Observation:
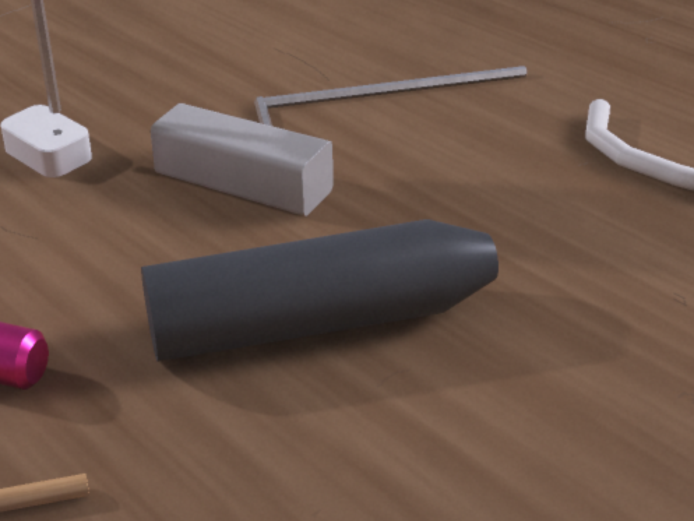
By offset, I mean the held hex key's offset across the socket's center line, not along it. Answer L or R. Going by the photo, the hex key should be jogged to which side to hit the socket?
L
